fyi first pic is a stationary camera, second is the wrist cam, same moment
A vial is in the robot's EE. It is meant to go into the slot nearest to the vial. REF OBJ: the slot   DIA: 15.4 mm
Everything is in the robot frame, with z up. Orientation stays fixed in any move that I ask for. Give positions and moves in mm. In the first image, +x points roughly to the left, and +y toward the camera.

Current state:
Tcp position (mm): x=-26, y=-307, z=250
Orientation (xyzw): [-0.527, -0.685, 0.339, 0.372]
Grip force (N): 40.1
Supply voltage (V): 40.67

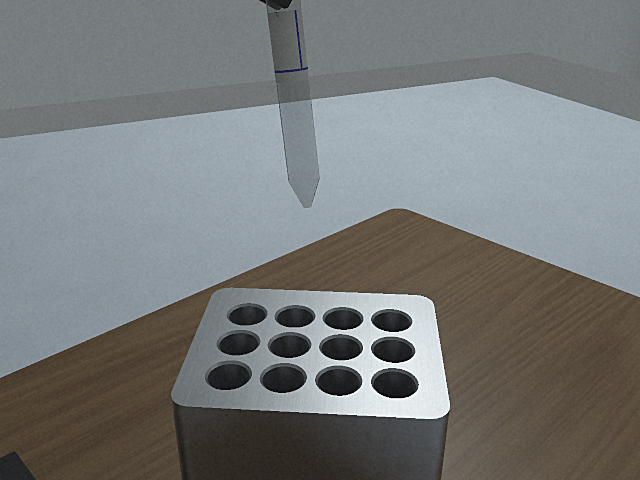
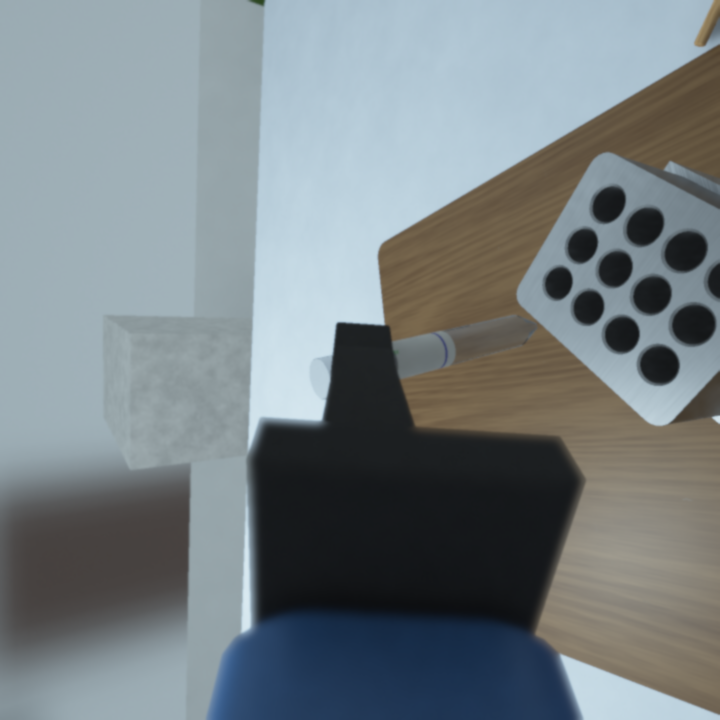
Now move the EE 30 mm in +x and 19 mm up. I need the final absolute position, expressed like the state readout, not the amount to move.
x=4, y=-307, z=269
